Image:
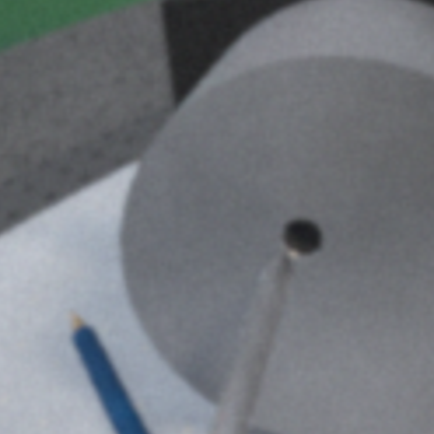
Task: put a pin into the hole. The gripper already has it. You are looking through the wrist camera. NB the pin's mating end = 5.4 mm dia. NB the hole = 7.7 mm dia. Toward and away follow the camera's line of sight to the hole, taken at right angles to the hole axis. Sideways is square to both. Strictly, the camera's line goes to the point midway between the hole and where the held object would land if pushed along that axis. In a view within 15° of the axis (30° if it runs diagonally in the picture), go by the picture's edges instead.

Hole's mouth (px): [302, 238]
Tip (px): [286, 251]
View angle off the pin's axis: 30°
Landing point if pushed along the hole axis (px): [286, 250]

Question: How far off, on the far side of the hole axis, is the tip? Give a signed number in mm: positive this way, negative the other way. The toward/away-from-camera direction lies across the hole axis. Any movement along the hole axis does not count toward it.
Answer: 3.5

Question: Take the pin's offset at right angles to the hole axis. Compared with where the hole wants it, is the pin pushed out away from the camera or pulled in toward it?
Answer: Pushed out

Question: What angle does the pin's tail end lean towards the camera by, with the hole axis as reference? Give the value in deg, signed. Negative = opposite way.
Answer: 0

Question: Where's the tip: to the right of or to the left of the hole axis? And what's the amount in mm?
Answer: 2.2 mm left
